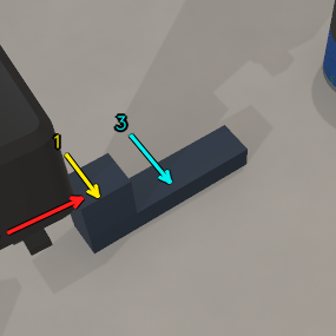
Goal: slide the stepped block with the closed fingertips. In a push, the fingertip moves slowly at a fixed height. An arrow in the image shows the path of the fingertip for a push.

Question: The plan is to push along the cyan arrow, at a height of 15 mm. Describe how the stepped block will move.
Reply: It slides, and turns clockwise by about 25° (seen from above).
